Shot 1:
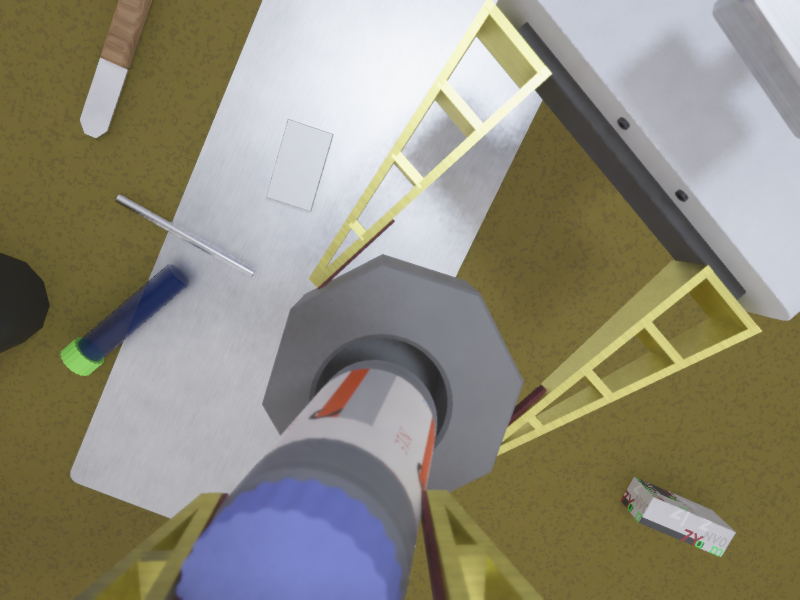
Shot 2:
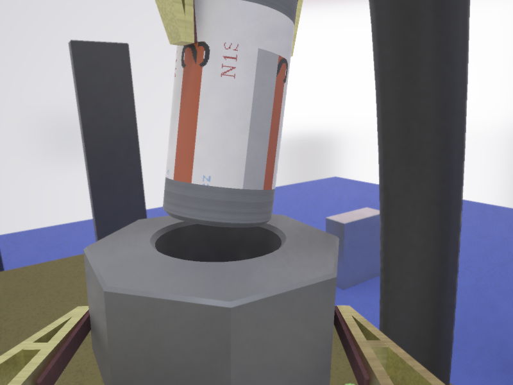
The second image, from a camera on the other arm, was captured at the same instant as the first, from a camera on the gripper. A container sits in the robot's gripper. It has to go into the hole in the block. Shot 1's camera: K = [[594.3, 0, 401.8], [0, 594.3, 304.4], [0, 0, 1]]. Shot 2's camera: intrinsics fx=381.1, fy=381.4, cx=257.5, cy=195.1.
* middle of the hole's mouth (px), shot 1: (381, 404)
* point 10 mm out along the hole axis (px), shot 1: (380, 413)
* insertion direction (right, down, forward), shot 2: [-0.01, 0.98, 0.22]
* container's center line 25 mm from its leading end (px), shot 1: (364, 444)
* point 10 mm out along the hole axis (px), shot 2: (219, 211)
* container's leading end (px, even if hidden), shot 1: (377, 417)
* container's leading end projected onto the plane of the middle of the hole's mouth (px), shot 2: (217, 234)
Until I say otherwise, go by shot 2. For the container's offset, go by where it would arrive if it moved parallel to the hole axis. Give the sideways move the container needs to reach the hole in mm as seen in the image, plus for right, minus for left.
+0.6 mm
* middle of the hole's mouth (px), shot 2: (219, 236)
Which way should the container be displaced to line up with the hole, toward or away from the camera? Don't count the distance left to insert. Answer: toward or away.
toward
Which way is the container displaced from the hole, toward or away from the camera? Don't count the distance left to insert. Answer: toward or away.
away
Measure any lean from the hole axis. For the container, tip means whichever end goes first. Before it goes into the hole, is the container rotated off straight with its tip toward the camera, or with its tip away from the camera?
It's rotated with its tip toward the camera.
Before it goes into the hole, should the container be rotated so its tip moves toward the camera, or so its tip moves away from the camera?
It should be rotated so its tip moves away from the camera.
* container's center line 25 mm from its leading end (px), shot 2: (224, 153)
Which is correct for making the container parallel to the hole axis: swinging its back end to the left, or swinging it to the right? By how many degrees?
left, 6.3 deg
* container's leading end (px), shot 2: (217, 216)
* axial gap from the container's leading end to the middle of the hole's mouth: 7.2 mm
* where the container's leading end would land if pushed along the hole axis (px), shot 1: (377, 410)
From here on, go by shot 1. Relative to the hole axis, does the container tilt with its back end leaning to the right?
no
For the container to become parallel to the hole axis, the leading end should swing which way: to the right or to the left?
left
